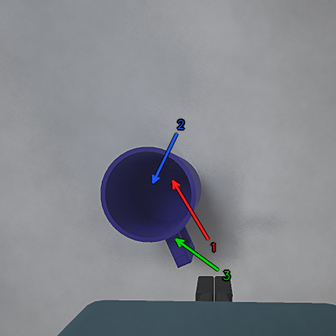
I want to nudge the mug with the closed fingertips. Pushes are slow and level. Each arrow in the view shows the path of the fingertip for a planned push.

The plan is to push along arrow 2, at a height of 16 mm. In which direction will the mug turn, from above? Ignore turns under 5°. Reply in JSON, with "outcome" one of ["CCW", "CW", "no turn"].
{"outcome": "CCW"}
